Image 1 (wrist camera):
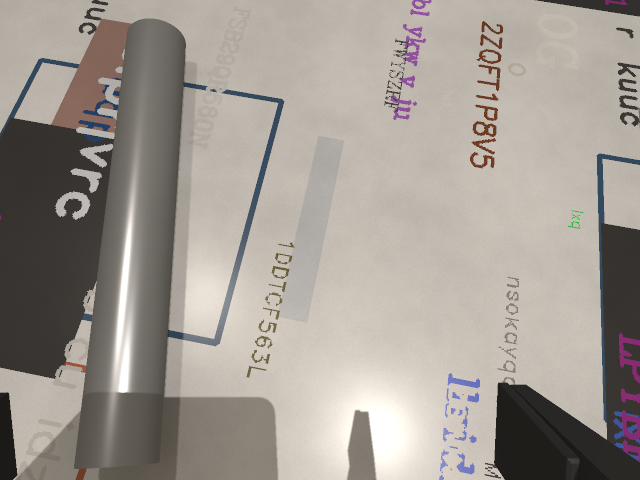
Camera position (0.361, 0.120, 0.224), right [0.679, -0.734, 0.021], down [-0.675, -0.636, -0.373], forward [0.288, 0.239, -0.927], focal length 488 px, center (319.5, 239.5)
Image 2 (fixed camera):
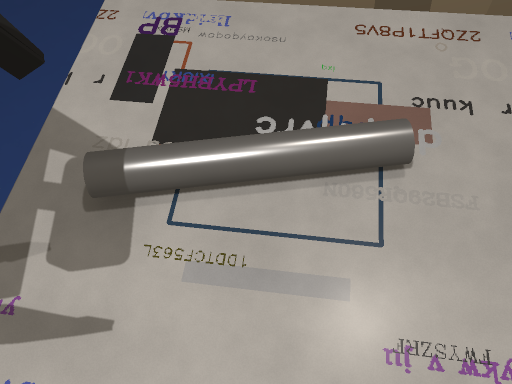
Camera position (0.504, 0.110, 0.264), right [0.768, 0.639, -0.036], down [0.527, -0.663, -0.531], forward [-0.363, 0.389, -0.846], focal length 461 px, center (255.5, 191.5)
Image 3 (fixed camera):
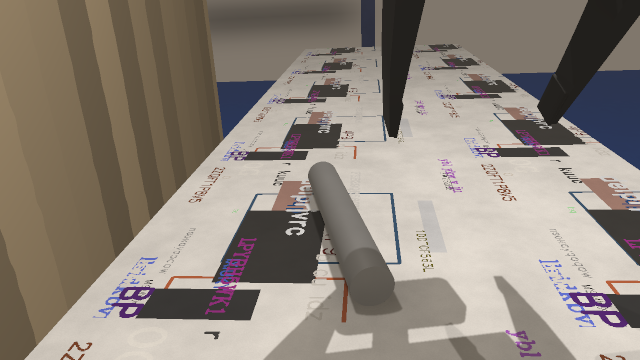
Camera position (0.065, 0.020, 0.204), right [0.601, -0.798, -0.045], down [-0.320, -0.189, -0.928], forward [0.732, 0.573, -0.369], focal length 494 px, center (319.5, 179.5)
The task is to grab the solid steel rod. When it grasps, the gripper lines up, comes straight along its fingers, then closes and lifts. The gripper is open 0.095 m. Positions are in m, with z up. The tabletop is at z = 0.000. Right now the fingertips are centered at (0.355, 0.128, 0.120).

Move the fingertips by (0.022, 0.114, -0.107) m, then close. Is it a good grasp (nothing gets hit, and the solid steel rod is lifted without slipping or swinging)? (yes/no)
yes

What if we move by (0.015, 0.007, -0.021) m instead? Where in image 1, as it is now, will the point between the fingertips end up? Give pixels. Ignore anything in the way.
(290, 363)
